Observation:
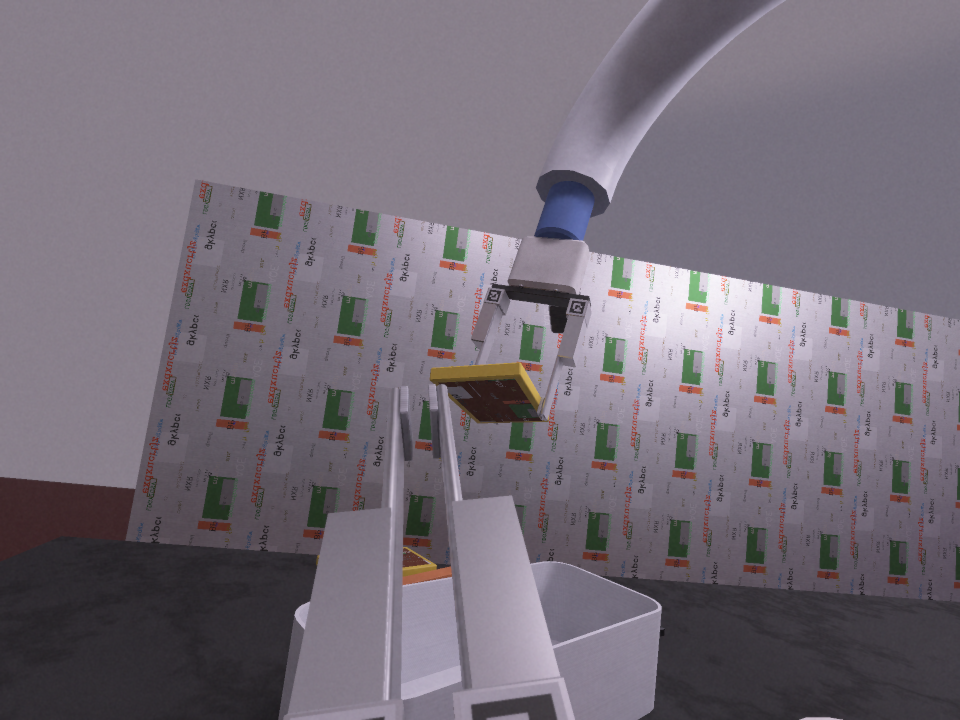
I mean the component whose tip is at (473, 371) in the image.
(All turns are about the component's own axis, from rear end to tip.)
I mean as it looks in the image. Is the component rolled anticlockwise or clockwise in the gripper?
Anticlockwise

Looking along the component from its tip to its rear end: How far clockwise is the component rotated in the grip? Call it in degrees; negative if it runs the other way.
-15

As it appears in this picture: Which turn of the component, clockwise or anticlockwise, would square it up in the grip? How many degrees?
Clockwise, 15 degrees
